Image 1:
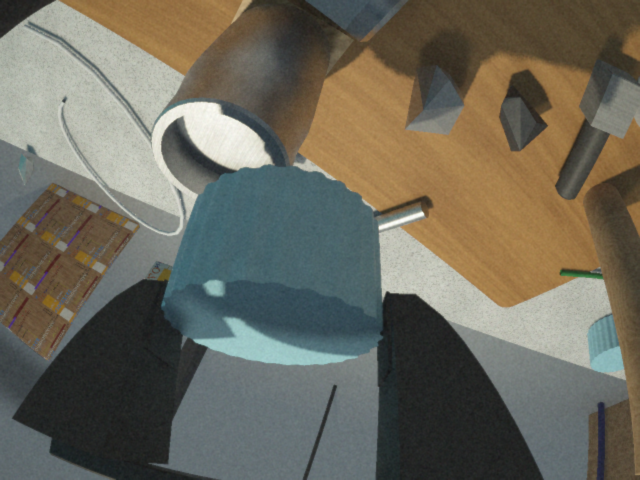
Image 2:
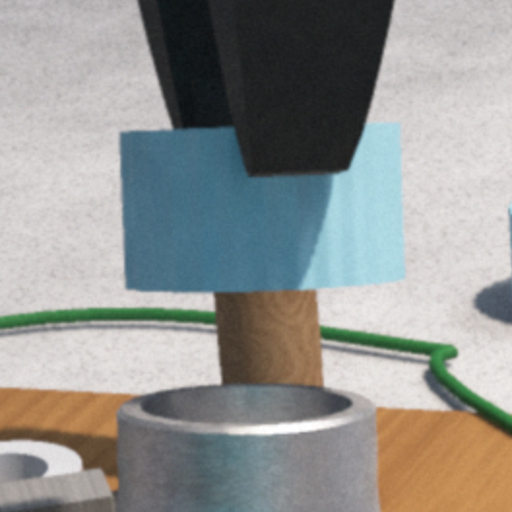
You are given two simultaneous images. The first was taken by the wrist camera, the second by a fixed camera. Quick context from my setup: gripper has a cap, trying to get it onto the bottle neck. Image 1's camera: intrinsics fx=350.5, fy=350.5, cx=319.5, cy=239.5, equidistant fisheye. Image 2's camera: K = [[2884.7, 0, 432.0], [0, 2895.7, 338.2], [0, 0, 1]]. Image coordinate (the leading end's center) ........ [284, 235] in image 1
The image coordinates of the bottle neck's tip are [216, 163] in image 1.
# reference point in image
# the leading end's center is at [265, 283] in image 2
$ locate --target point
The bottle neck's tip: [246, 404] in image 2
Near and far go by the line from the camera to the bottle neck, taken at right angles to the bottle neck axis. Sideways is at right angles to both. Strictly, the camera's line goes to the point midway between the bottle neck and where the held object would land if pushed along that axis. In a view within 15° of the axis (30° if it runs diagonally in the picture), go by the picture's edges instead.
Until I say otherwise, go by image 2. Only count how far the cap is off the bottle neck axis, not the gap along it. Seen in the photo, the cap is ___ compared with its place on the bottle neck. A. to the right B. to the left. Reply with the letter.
A

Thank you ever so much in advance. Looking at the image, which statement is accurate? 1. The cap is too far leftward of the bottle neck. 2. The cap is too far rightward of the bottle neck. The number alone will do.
2

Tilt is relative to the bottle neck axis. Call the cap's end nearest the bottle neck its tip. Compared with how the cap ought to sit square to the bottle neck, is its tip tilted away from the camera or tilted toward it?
Toward it

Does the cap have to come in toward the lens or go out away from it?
in

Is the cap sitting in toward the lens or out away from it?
out

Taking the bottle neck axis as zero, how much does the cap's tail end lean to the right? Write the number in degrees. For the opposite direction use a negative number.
-1

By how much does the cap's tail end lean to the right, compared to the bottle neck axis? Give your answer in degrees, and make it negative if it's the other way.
-1

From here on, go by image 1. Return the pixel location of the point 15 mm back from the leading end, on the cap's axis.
[277, 281]

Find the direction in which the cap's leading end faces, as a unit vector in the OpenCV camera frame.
[0.06, -0.81, 0.59]

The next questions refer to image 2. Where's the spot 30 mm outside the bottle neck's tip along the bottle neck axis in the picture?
[244, 241]

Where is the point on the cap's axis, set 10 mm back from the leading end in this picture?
[263, 231]

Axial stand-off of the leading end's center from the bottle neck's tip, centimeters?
1.87 cm

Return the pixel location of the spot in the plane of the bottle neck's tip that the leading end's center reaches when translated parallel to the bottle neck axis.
[267, 379]

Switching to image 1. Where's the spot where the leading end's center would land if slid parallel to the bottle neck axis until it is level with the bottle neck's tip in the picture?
[296, 188]

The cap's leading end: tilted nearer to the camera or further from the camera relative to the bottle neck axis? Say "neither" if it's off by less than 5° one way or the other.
neither

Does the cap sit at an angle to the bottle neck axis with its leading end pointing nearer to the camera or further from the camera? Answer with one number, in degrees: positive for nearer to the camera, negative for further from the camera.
-2
